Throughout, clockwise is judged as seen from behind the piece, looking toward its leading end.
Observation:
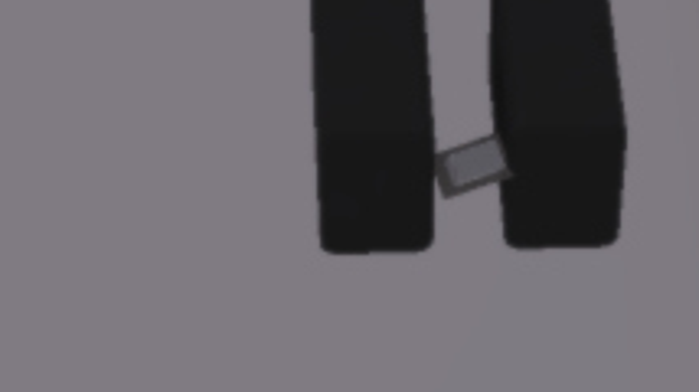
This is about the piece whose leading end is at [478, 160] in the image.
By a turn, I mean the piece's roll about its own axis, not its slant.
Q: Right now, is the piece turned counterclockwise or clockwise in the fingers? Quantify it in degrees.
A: clockwise, 18°

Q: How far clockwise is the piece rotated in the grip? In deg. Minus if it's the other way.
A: 18
